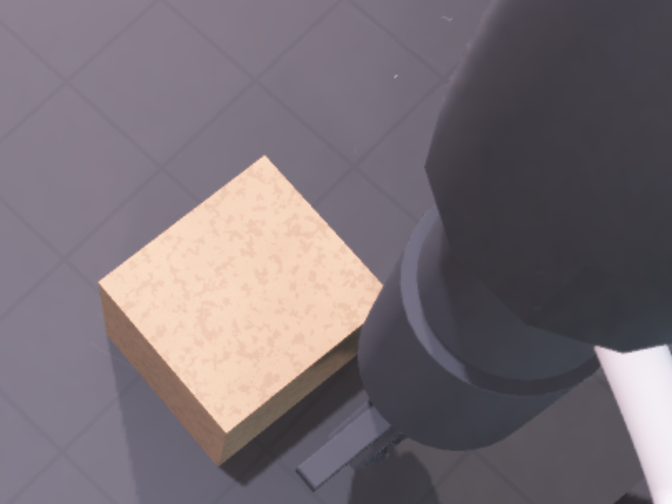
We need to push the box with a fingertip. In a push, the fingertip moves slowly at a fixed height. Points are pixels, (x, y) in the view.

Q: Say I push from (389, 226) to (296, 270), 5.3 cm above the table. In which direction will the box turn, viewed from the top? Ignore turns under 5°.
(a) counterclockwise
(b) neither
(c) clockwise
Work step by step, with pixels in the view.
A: In the view, it goes mostly left.
The center of mass is at (240, 317). Projected to the push's height, it's at (244, 295).
The push's line passes through the center of mass.
Pushing left, through the center of mass, slides it with almost no turn.
Answer: b
